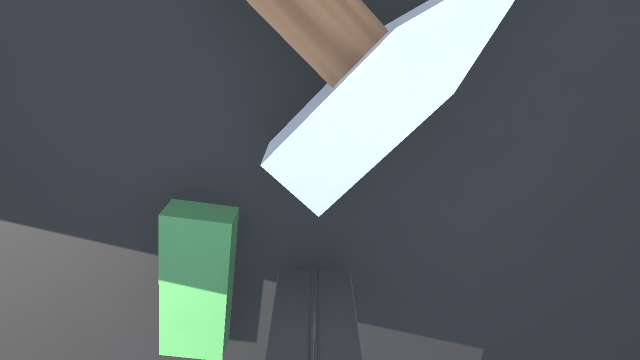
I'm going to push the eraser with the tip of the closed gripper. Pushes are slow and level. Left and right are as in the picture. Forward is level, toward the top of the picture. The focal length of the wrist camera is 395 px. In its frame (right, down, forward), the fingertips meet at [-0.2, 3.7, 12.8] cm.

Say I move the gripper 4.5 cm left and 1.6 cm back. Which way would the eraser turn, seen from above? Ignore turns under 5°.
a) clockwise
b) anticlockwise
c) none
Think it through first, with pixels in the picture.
The push goes from [314, 294] to [182, 333].
In the picture, it goes mostly left.
The center of mass is at [198, 283].
The push's line passes below the center of mass.
Pushing left, below the center of mass, turns it clockwise.
Answer: a

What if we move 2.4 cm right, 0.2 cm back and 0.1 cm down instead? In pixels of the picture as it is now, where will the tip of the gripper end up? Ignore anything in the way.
[386, 296]
